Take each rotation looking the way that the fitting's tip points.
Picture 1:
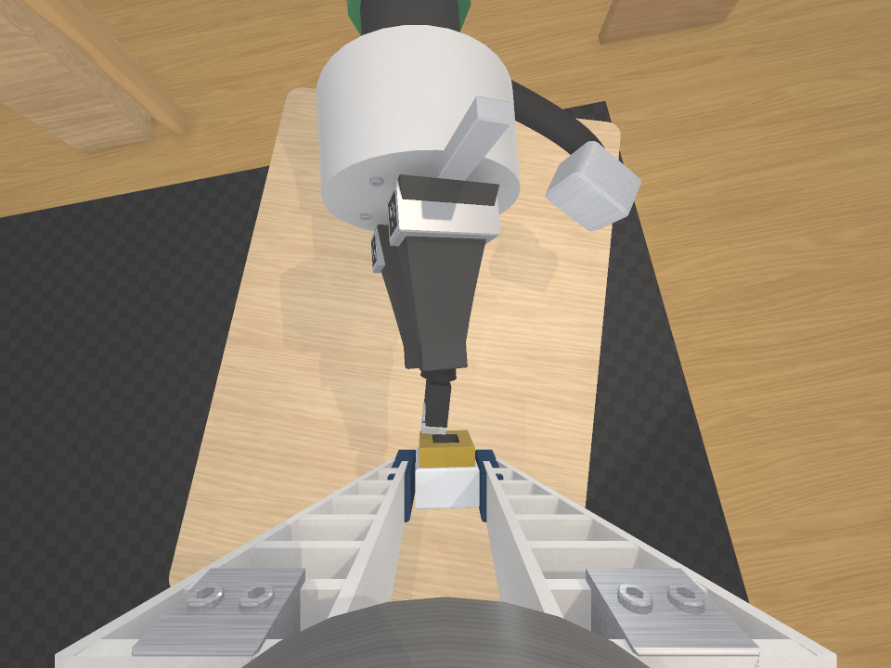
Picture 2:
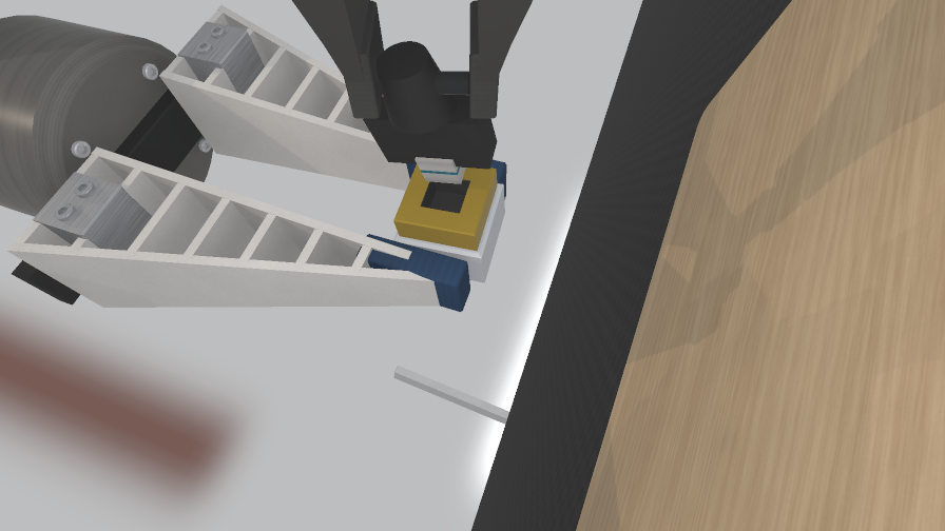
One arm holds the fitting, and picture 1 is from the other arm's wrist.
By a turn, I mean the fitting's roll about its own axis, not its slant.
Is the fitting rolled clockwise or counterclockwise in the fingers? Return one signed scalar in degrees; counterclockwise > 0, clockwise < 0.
-14
